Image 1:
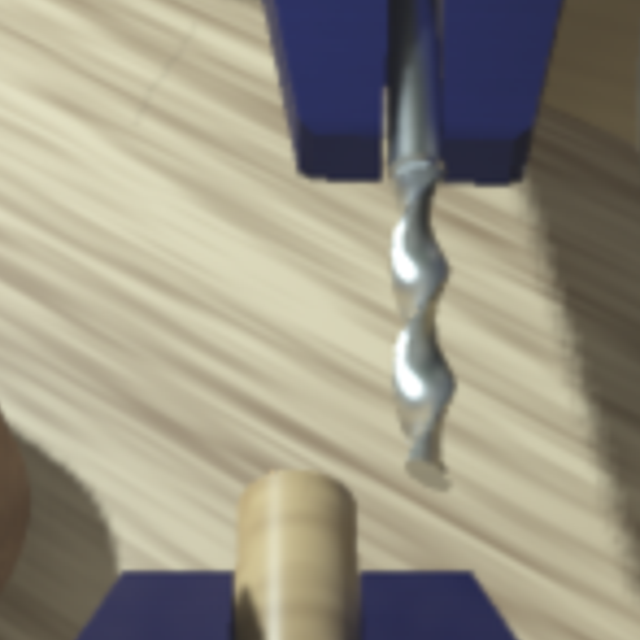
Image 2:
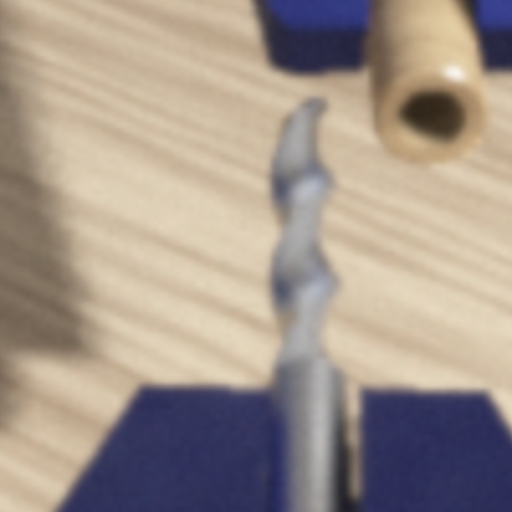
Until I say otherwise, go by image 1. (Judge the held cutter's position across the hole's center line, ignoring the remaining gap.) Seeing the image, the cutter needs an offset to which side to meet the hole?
The left
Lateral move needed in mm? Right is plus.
-9 mm
